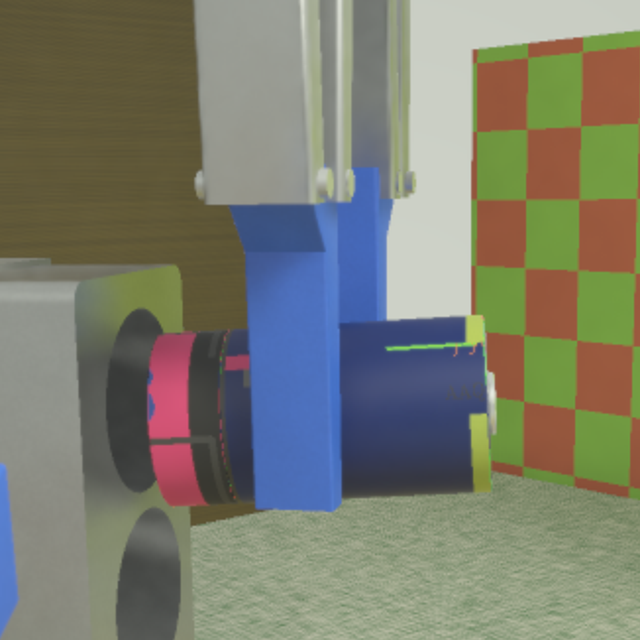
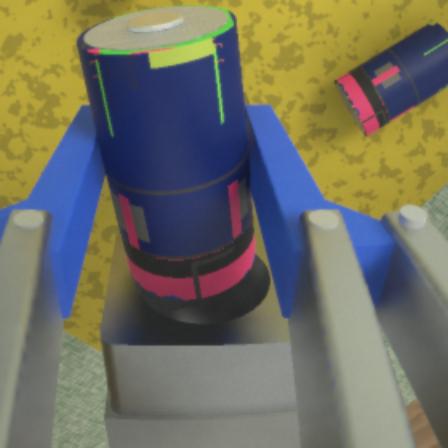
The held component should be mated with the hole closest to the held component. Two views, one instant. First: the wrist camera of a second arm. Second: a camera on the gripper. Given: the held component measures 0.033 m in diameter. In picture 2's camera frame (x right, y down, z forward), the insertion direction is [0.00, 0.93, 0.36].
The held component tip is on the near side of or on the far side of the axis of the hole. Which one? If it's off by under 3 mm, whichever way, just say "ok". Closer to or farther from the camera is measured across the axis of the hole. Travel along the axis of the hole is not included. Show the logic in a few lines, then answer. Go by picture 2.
Picture 2: tip at [191, 254], hole at [202, 276]
Picture 1: tip at [167, 420], hole at [142, 400]
Let g be the gap along the axis, d the offset away from picture 2's camera, and s the offset to the right in picture 2
s ≈ -3.0 mm
In picture 2 it looks 5.4 mm out along the axis: 0.76 g + 0.65 d + 0.01 s = 5.4
In picture 1 it looks 3.6 mm across the axis (down is positive): 0.99 d + 0.11 s = 3.6
Solving: g = 3.7 mm, d = 4.0 mm
=> far side
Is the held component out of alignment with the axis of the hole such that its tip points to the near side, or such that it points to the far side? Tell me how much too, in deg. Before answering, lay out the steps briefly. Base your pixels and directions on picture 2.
If it were straight, the held component would be seen about 52° from end-on
It's seen about 49° from end-on
Its rear end leans 52 - 49 = 3° to the near side, so its tip points to the far side
=> far side, 3°
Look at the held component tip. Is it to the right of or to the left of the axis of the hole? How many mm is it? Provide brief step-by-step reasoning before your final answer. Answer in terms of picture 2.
Tip at [191, 254], hole at [202, 276]
Gap along the axis ≈ 3.8 mm
Pushed straight in, it lands at [191, 266]
Its miss has a component of 11.6 px left
Scale that way ≈ 3.85 px/mm
Offset = 11.6 / 3.85 = 3.0 mm
=> left, 3.0 mm
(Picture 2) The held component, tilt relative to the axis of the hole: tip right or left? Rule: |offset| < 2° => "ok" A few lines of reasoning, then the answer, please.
Tip at [191, 254]
50 mm back along its center line: [163, 74]
If it were straight, that would be at [195, 68]
The difference has a component of 31.1 px left
At about 4.69 px/mm, that's 31.1 / 4.69 = 6.6 mm
Its rear end leans asin(6.6 / 50) = 8° that way, so its tip points right
=> right
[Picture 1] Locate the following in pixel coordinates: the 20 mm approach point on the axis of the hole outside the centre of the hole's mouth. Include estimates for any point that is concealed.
[243, 403]
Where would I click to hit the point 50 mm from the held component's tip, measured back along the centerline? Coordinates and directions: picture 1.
[429, 406]
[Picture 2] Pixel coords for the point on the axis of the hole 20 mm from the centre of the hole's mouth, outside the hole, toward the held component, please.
[205, 211]
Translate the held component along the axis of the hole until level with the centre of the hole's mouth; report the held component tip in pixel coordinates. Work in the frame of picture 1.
[148, 419]
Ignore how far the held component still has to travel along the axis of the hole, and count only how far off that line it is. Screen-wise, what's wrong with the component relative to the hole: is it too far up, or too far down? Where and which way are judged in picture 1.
It's too far down on the screen.
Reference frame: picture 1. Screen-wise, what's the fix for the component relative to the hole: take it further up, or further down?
Take it further up on the screen.
